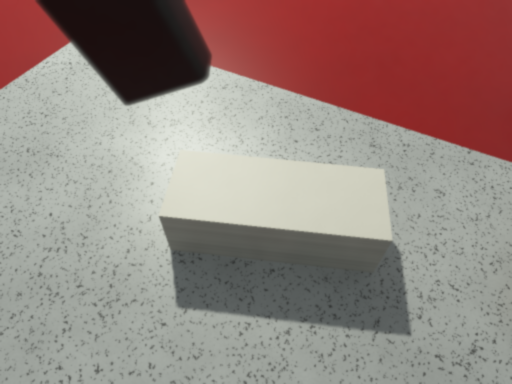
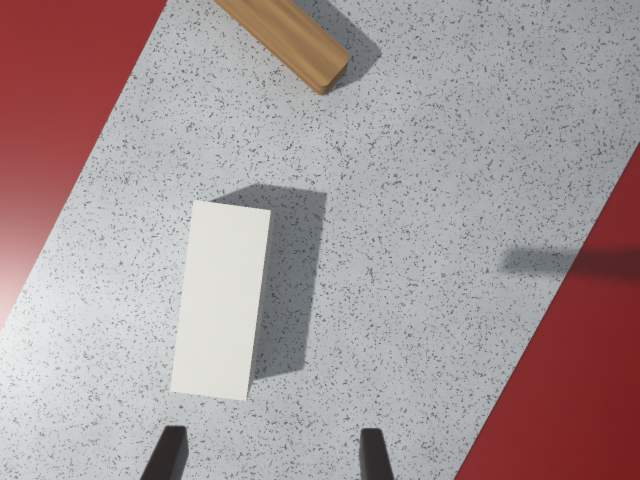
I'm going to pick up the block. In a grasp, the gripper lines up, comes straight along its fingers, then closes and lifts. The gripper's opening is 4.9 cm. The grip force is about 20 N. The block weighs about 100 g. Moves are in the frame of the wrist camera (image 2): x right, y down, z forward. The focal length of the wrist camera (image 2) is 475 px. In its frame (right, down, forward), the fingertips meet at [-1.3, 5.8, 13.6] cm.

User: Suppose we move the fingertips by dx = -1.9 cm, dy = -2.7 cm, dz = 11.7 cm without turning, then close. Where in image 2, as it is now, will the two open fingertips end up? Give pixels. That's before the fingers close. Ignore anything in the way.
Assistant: [213, 296] and [305, 298]

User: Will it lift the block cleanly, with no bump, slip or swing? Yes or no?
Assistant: No

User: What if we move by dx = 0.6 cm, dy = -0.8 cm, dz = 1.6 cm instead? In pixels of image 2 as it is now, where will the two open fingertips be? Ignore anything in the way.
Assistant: [220, 393] and [373, 395]
